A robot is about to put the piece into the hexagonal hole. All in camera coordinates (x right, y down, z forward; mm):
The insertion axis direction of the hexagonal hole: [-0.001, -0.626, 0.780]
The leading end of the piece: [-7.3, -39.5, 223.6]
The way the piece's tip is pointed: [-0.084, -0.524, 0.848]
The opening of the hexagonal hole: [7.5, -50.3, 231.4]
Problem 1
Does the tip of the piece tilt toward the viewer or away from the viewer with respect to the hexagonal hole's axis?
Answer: away

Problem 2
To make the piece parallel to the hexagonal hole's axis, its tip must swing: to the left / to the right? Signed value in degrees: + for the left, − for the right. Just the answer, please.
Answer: -5

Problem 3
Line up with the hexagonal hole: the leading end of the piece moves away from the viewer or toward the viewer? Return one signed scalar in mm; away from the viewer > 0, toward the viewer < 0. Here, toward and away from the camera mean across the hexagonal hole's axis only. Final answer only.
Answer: -3.6

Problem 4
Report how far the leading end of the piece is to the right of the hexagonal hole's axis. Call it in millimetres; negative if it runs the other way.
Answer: -14.8
